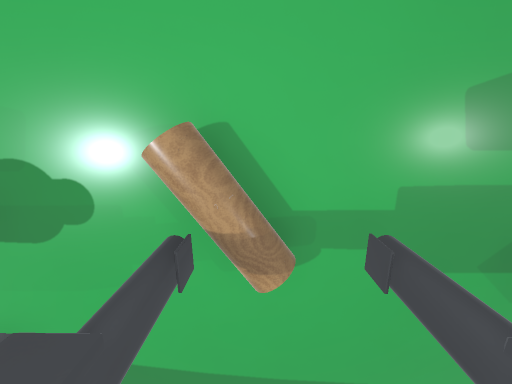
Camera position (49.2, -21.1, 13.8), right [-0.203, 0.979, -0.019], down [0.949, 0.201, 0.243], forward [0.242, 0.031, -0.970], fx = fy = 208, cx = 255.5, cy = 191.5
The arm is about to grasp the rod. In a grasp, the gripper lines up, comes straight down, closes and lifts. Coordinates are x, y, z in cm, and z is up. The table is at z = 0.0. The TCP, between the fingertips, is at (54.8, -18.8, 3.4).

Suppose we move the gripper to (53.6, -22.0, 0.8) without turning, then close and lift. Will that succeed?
Yes.

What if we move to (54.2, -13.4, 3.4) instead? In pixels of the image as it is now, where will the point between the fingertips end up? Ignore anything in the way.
(377, 259)
